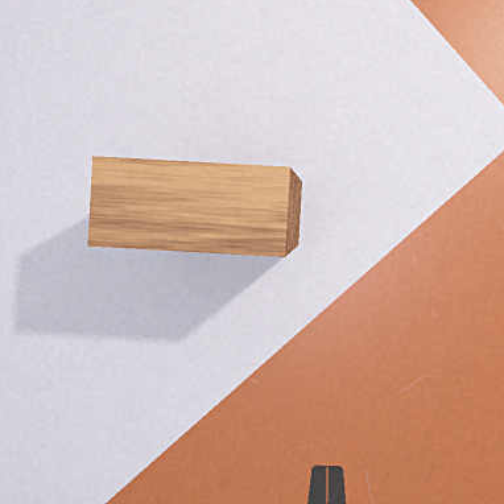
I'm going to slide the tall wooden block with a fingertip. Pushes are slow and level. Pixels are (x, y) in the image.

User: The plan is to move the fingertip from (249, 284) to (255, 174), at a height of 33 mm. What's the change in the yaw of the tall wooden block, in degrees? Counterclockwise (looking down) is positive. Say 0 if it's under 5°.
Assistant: 43
